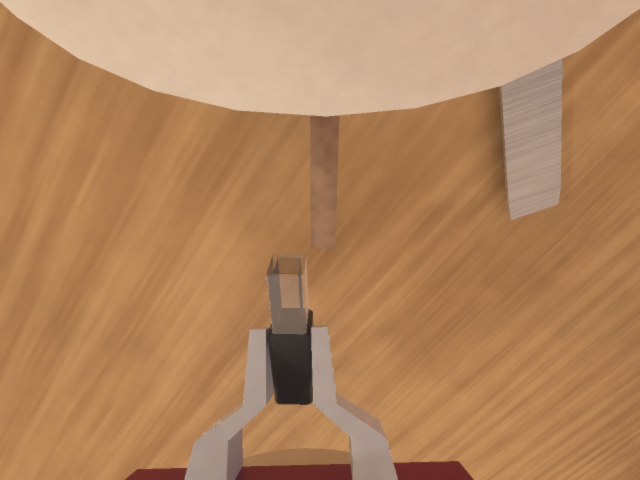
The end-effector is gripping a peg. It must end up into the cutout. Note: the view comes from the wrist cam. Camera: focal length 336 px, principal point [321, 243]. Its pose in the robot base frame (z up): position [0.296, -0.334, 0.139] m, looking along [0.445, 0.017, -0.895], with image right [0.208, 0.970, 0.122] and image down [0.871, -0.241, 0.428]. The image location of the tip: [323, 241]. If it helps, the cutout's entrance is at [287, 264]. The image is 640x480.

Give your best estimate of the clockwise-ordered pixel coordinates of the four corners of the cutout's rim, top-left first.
[277, 256], [300, 256], [297, 272], [272, 272]
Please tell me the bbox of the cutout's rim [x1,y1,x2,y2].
[272, 256, 300, 272]
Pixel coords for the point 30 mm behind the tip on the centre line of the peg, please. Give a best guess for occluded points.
[325, 132]
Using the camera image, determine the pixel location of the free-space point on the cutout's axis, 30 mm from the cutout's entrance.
[280, 164]
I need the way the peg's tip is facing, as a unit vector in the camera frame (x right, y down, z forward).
[-0.01, 0.89, 0.45]
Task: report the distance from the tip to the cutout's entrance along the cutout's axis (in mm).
7.9 mm
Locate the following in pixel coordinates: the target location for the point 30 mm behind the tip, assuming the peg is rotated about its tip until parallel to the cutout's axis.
[322, 132]
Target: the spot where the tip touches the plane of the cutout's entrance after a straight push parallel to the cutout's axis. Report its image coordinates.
[323, 265]
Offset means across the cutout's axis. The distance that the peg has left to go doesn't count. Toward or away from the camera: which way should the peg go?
Away from the camera
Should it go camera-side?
No.
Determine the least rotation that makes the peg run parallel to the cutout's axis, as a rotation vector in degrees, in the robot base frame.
[0, 0, 1]
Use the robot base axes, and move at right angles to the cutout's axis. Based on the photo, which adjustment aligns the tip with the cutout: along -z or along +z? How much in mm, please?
-z, 2.5 mm
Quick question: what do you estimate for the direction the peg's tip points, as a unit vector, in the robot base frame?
[0.98, -0.22, -0.03]
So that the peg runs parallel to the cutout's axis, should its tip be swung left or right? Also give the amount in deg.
Right, 1 degree
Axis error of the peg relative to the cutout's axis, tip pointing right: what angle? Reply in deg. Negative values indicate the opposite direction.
-1
